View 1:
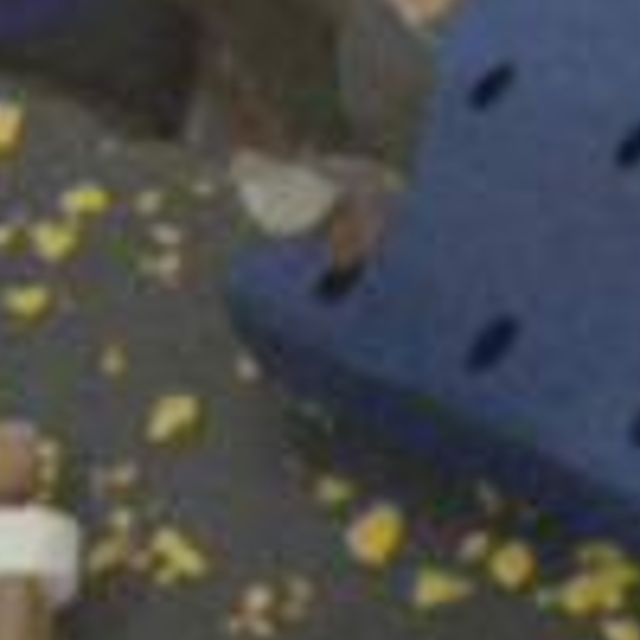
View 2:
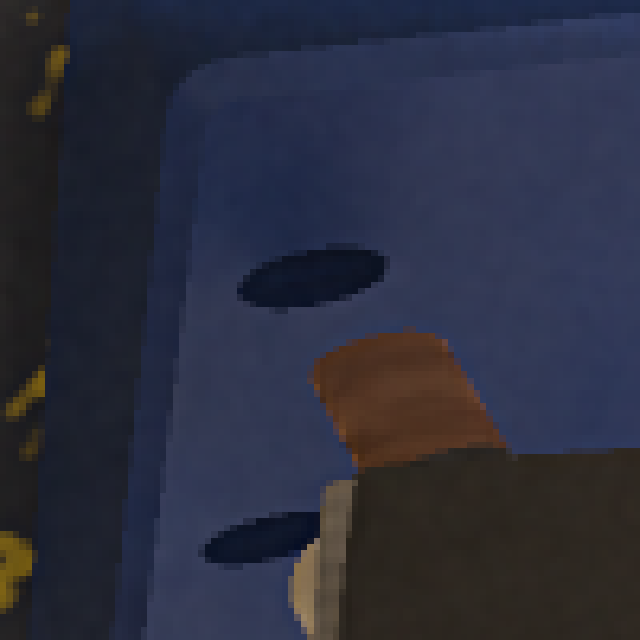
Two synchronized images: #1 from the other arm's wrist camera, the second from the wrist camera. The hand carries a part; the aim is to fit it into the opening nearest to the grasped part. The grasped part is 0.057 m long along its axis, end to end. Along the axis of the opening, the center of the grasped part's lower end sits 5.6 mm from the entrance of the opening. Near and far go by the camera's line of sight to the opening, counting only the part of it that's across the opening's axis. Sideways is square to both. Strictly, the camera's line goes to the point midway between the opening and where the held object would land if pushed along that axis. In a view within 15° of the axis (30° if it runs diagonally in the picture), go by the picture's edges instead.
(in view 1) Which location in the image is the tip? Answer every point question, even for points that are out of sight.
(355, 244)

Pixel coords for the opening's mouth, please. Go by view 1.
(340, 276)

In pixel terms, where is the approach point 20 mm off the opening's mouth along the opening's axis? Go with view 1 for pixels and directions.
(307, 185)

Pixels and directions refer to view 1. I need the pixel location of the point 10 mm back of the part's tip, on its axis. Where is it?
(336, 197)

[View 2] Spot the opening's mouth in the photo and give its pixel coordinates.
(314, 278)

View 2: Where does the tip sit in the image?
(376, 357)

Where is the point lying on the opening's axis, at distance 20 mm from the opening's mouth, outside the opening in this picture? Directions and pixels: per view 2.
(427, 500)

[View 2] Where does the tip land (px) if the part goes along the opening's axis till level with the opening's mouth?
(346, 299)

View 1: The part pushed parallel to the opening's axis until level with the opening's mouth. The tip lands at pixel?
(364, 268)

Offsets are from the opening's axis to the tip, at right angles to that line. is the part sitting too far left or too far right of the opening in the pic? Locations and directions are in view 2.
too far right

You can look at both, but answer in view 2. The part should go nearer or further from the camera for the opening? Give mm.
Nearer, 3 mm.

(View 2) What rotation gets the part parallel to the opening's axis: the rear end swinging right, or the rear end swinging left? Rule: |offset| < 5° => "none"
none

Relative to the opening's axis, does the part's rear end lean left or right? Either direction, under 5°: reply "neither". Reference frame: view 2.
neither

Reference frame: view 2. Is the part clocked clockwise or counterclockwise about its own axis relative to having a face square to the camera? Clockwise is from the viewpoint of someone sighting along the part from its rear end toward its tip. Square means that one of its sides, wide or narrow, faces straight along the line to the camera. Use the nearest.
clockwise

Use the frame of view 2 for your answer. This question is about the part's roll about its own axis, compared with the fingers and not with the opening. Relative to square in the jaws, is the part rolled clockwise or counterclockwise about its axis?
clockwise

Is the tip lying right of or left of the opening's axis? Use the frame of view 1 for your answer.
right

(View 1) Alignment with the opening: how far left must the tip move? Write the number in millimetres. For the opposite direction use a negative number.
4

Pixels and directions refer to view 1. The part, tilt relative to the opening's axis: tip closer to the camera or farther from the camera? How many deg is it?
closer, 3°
